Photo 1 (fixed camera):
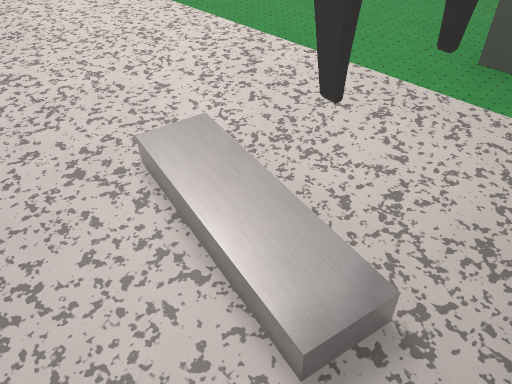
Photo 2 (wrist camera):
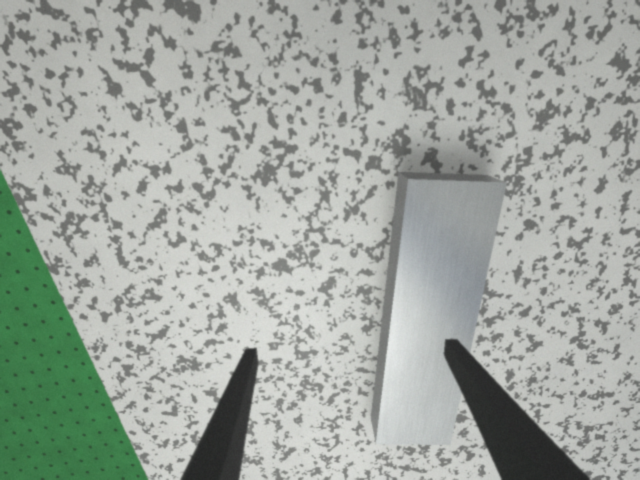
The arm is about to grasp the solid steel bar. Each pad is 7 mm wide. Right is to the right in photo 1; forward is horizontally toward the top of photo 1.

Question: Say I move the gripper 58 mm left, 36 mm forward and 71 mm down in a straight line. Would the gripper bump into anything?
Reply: Yes
